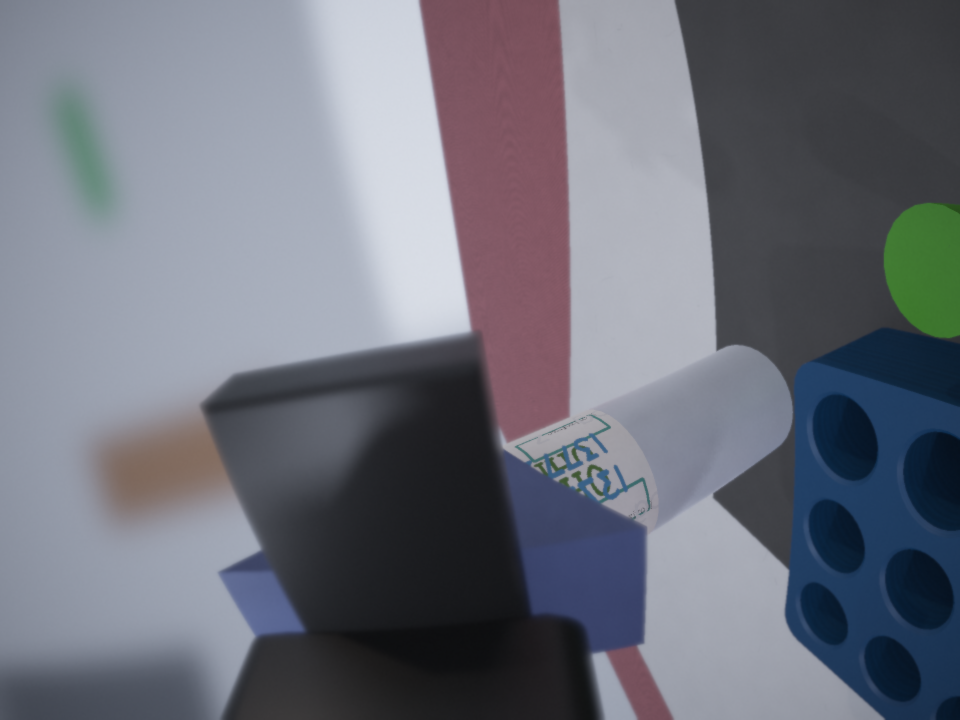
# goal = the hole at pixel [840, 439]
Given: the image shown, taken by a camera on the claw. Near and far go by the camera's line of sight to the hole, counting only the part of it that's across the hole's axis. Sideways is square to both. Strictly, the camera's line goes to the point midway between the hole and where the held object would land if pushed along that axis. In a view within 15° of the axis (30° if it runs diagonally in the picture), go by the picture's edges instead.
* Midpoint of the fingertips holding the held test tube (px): (480, 523)
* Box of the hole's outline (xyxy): [809, 396, 875, 482]
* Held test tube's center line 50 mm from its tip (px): (581, 490)
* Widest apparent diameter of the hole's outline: 90 px
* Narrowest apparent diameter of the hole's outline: 60 px
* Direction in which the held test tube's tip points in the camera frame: [0.88, -0.30, 0.37]
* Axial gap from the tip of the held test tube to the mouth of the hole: 0.0411 m
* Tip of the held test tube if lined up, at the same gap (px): (741, 495)
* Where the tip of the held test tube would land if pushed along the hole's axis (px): (852, 350)
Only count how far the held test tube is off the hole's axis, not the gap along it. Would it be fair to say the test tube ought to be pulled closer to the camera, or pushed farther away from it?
pushed
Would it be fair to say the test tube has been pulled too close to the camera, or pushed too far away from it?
pulled
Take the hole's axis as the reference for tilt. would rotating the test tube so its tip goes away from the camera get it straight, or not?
no
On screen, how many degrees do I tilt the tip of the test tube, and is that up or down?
6°, down
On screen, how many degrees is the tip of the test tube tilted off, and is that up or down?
6°, up
